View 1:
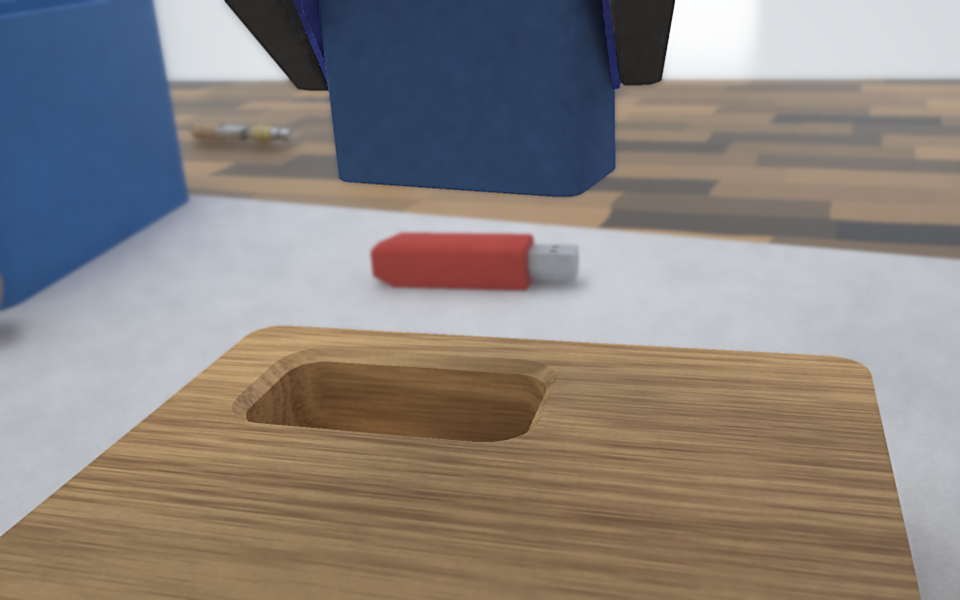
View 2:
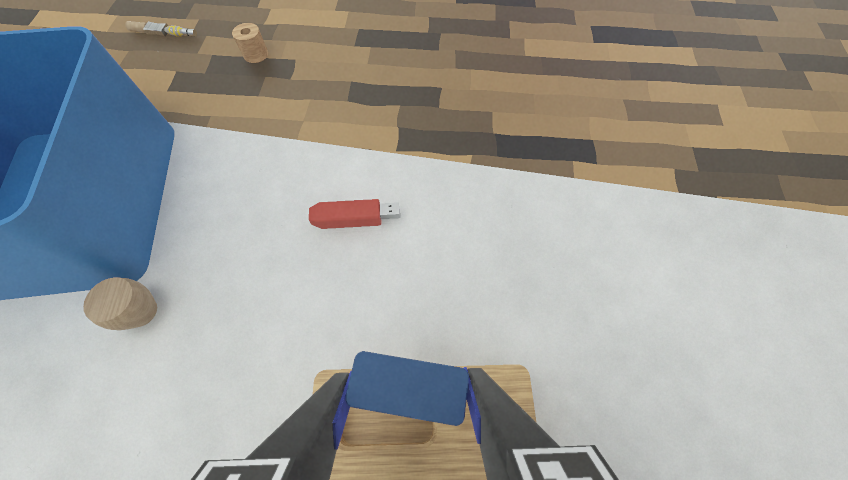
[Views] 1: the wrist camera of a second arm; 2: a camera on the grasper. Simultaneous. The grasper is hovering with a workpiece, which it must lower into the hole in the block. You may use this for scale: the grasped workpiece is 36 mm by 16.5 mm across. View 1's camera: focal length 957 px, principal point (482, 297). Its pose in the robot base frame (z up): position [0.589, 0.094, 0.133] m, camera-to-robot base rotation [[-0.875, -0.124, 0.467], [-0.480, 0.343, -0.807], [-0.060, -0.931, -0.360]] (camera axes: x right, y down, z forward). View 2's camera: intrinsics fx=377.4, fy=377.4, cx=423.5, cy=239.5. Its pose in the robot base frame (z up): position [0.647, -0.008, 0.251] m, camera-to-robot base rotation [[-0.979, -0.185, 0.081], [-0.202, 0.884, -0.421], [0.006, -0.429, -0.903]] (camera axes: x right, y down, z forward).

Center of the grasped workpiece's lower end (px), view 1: (475, 174)
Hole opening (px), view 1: (396, 389)
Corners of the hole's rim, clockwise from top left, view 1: (230, 414), (298, 350), (552, 366), (518, 438)
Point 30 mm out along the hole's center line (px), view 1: (375, 185)
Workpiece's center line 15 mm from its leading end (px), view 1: (468, 62)
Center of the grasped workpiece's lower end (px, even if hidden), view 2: (410, 392)
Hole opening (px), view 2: (385, 416)
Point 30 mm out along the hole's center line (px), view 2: (378, 416)
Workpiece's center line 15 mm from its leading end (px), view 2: (409, 389)
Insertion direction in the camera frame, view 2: [-0.01, 0.43, 0.90]
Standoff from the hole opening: 30 mm
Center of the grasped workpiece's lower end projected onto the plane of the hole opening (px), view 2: (411, 396)
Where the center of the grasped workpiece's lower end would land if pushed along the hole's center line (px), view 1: (487, 371)
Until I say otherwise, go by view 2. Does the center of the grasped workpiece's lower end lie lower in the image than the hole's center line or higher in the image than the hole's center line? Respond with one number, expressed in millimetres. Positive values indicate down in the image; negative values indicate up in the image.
-8
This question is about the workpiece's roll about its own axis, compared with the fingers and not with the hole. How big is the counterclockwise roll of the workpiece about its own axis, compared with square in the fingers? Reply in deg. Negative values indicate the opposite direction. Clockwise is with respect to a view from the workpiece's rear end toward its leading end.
-11
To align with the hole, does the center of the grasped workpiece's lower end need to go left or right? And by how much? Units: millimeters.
11 mm left
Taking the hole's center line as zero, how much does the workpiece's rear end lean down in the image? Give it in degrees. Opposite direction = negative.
0
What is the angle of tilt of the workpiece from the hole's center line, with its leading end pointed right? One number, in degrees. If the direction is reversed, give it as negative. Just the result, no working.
0
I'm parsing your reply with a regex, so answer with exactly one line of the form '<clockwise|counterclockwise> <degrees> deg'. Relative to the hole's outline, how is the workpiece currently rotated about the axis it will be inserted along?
clockwise 11 deg
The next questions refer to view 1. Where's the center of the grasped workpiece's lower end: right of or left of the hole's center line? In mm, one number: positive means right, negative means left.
13
